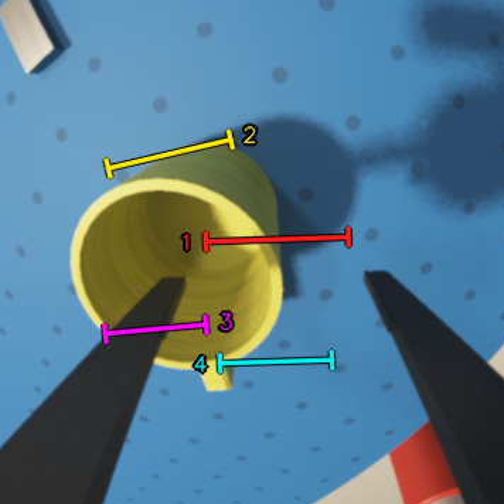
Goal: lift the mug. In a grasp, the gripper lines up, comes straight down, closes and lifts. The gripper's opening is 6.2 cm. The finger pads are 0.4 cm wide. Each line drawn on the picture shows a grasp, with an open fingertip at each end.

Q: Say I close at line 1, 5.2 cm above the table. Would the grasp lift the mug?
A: Yes
